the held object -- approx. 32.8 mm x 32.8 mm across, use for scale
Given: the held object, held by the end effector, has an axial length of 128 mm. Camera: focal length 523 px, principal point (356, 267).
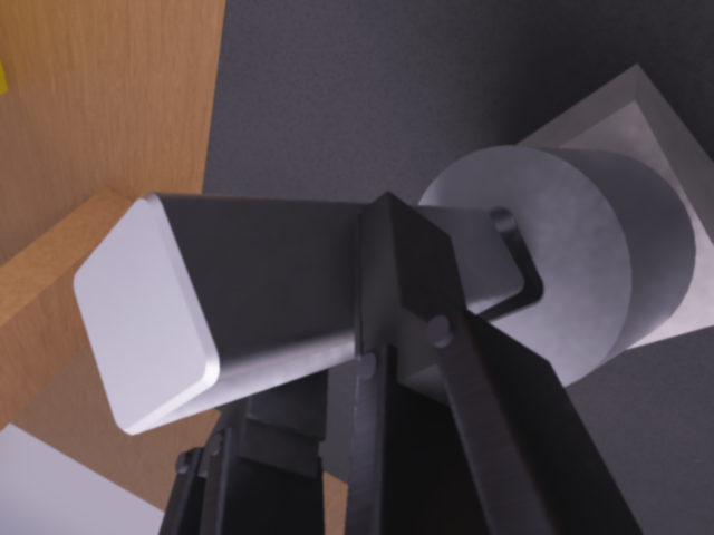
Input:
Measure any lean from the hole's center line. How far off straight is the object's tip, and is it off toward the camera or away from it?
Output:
10°, away from the camera
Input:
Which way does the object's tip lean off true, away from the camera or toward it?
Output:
Away
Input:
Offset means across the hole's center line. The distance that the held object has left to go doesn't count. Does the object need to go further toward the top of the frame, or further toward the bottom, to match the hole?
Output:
Further toward the bottom
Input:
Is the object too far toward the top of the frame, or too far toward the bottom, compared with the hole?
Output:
Too far toward the top
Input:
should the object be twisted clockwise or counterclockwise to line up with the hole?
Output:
clockwise
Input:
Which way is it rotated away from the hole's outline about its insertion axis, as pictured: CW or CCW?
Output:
CCW
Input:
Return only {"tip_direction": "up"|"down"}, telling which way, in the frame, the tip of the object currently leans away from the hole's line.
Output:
{"tip_direction": "down"}
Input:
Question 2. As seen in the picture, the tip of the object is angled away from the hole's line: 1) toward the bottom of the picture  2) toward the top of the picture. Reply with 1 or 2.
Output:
1
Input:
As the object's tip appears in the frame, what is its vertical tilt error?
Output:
Tip tilted down
